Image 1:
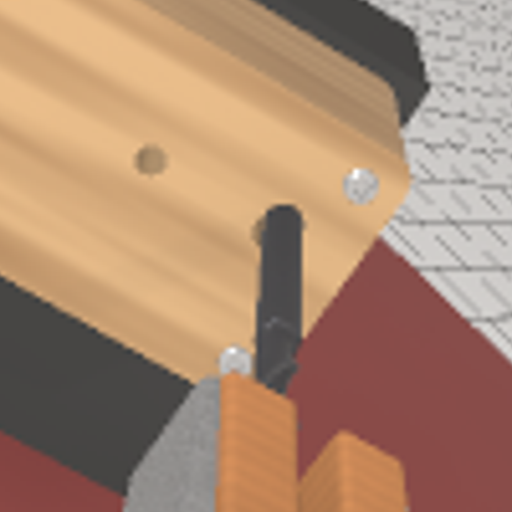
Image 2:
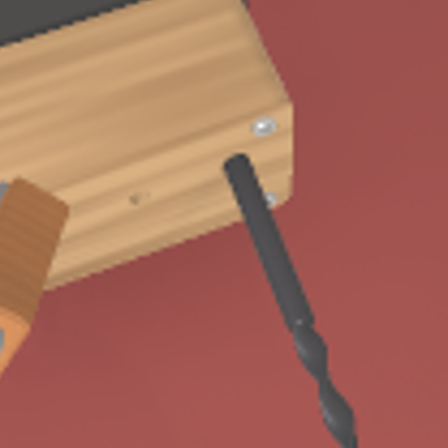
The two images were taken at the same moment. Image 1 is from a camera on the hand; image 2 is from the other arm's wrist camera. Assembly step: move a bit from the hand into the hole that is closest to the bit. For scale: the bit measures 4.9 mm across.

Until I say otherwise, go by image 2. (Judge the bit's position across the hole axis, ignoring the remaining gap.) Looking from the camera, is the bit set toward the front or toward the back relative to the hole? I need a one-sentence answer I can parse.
It is set toward the front.
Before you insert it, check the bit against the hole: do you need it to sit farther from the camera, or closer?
Farther
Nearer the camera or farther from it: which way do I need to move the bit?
Farther from it.
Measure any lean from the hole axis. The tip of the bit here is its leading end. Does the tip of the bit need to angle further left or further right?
Further left
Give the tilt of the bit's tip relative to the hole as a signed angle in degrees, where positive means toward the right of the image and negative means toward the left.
+2.0°
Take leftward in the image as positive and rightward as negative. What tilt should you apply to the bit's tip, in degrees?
2.0°
